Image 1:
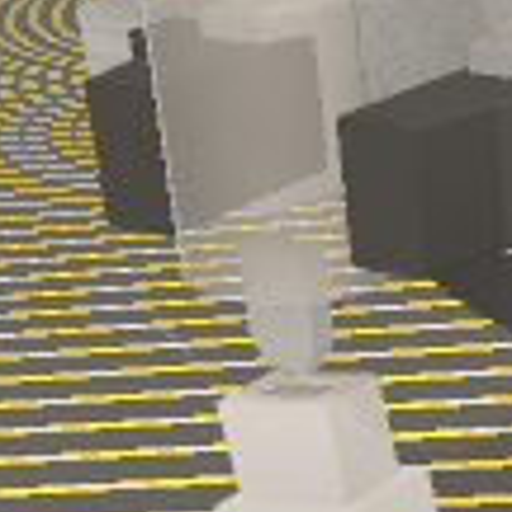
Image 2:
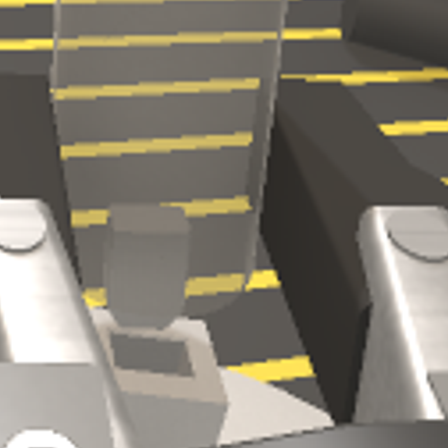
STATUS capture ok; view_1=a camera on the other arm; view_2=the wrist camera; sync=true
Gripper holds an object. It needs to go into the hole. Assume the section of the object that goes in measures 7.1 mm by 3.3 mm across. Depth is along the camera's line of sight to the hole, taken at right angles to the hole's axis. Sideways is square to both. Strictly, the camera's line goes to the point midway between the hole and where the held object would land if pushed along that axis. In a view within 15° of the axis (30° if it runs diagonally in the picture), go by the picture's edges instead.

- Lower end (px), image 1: (296, 368)
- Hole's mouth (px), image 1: (297, 388)
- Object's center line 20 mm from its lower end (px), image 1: (270, 160)
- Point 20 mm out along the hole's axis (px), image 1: (245, 183)
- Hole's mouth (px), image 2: (152, 353)
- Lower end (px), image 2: (140, 320)
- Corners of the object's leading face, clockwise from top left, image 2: (117, 311), (159, 312), (163, 329), (120, 328)
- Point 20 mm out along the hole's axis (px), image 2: (198, 186)
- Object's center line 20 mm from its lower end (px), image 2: (155, 150)
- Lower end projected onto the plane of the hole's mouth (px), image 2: (134, 340)
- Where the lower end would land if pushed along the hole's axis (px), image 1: (302, 392)

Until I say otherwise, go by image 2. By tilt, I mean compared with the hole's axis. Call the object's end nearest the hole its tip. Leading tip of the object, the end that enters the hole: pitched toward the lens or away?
Away

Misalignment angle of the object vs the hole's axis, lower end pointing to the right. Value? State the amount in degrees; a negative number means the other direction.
7

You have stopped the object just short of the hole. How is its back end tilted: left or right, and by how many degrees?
Left, 7°

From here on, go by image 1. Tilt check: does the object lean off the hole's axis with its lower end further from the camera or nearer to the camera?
Further

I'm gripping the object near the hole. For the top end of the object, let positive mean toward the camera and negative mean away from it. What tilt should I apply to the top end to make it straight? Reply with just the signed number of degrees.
-5
